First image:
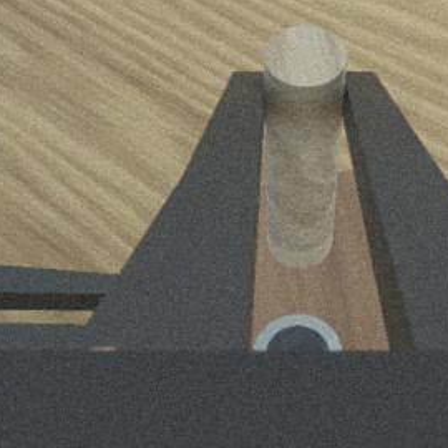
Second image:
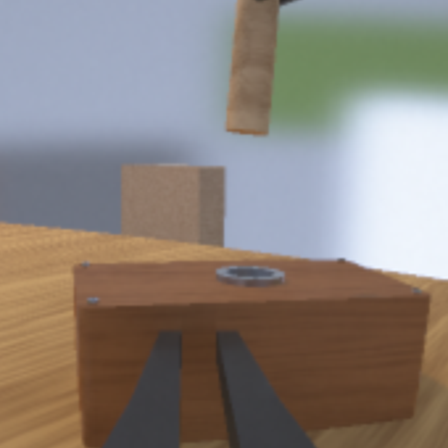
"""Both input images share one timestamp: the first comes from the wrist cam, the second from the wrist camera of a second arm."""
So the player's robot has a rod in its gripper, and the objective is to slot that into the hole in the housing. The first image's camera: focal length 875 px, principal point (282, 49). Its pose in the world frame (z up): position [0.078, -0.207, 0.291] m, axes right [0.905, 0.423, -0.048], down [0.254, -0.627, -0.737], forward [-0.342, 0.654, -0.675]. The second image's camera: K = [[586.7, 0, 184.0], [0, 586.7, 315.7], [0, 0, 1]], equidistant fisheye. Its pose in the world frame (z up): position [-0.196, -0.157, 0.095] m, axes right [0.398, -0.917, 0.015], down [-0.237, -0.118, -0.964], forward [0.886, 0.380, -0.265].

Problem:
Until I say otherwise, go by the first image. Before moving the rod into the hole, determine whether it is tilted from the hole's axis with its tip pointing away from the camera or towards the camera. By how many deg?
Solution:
Away, 5°
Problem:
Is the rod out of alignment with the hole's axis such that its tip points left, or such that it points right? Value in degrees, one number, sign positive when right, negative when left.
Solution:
-3
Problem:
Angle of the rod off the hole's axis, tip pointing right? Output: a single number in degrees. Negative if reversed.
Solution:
-3
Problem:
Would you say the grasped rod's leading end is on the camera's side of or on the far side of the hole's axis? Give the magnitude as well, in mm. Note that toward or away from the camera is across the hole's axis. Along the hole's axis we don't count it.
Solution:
Far side, 2 mm
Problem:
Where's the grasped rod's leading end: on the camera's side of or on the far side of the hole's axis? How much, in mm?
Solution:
Far side, 2 mm
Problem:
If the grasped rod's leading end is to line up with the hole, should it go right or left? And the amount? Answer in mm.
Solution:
Left, 3 mm
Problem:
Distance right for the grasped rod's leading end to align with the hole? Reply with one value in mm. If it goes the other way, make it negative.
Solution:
-3
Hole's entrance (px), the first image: (297, 354)
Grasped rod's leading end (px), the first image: (299, 239)
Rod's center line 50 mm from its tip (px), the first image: (303, 115)
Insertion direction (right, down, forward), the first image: [0.05, 0.74, 0.67]
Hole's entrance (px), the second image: (250, 272)
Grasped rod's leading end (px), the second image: (246, 132)
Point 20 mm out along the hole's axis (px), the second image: (252, 220)
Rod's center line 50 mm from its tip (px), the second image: (257, 7)
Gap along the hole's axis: 54 mm
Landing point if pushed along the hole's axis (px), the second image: (242, 271)
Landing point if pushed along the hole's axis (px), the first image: (306, 346)
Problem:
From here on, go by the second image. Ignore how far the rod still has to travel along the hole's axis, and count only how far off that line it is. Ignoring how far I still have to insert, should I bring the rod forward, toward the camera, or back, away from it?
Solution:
I should bring it forward.
